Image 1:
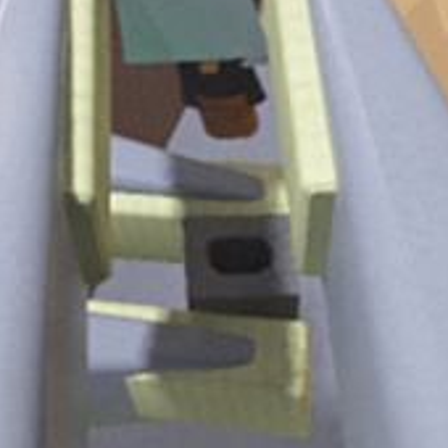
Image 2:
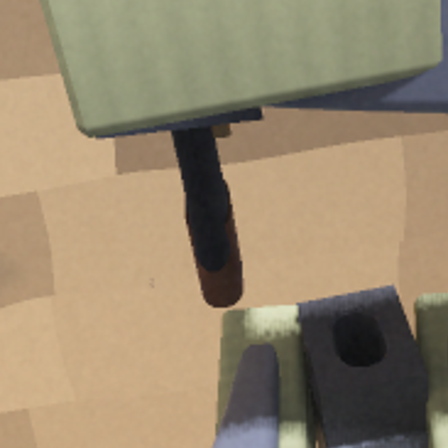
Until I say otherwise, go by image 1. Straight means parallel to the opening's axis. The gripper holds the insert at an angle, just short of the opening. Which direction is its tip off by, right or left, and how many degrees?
Right, 8 degrees
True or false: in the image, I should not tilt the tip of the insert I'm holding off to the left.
False
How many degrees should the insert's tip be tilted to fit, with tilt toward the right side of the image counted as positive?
-8°
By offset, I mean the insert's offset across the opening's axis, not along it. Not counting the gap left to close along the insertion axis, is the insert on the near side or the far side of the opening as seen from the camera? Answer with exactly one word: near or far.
far
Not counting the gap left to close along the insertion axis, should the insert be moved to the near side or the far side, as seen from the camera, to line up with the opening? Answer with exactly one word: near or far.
near
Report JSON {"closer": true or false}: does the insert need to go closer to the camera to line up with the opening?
{"closer": true}
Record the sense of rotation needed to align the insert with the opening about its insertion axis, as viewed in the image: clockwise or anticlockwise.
anticlockwise
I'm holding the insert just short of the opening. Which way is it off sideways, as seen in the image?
Left.
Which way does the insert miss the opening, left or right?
left
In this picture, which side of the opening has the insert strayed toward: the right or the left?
It has strayed toward the left.
